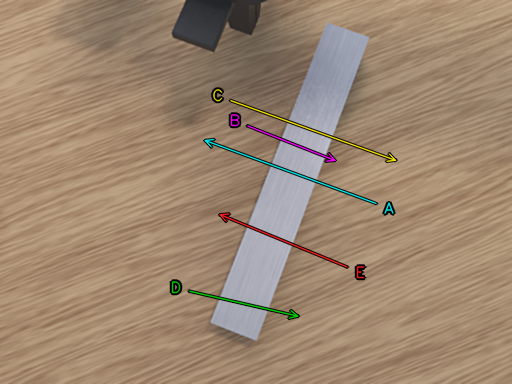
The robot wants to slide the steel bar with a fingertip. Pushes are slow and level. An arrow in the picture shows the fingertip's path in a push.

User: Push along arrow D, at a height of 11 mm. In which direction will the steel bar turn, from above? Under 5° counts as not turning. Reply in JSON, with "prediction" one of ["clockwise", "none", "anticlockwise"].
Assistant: {"prediction": "anticlockwise"}
